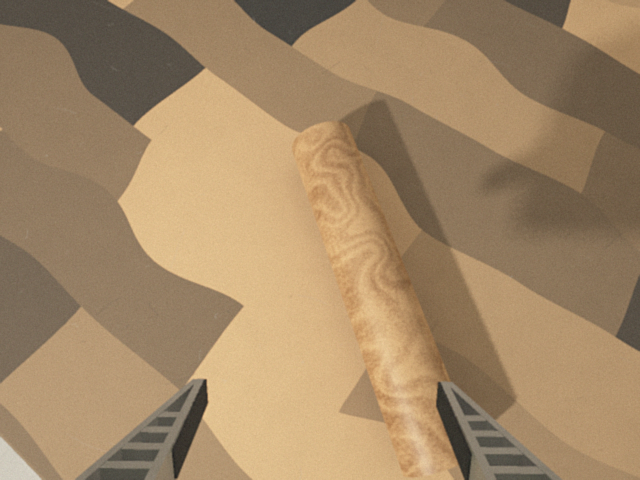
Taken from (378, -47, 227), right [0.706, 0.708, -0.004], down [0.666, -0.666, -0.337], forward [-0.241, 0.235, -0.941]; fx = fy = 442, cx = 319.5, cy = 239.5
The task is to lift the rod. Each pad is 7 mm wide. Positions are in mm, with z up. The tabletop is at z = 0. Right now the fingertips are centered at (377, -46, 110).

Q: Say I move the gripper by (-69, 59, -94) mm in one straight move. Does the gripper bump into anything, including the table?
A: Yes.
